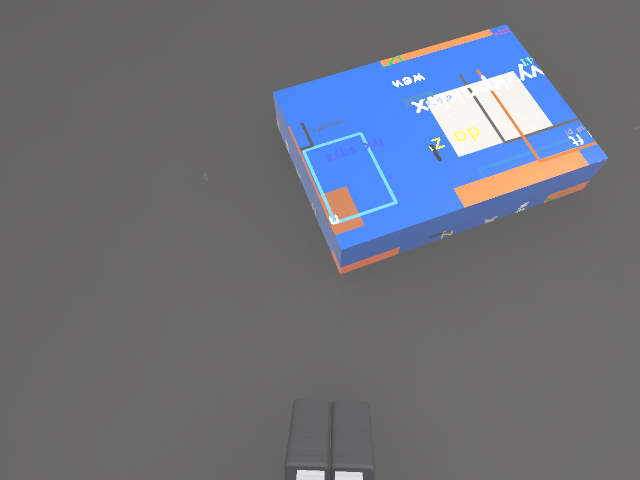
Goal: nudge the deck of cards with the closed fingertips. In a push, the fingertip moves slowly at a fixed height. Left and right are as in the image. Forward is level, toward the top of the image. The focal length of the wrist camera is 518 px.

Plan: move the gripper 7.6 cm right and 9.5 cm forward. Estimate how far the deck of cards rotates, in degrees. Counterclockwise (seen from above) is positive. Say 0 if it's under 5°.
25

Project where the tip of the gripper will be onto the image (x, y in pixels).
[563, 119]

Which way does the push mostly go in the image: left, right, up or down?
up

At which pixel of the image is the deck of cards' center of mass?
[428, 140]
